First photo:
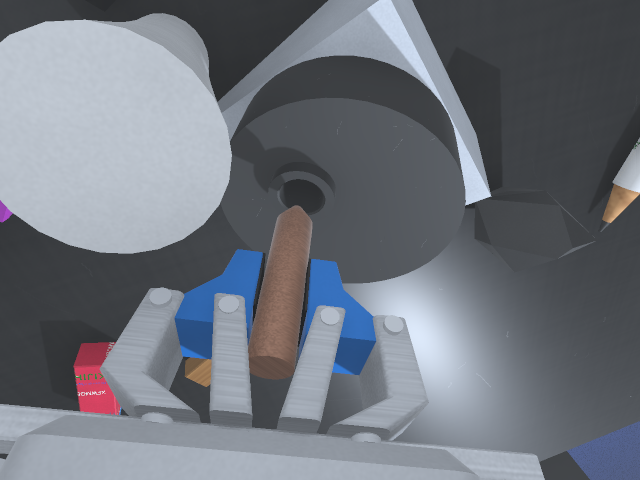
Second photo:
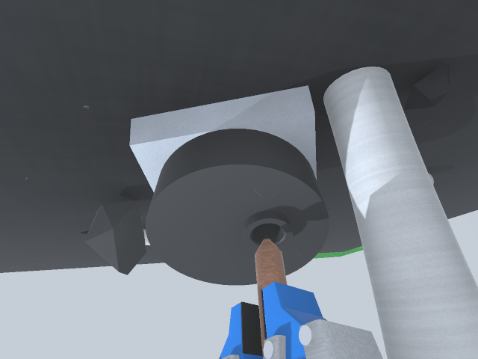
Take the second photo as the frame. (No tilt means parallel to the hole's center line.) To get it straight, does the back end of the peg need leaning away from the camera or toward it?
Toward the camera

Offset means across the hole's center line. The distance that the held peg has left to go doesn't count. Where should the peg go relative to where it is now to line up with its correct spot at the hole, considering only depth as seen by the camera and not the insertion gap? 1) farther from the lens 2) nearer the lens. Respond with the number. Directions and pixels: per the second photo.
1

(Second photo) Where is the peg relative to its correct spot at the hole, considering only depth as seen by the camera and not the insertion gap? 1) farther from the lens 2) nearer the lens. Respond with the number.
2

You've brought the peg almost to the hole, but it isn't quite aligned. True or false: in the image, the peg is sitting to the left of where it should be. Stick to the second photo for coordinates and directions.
True
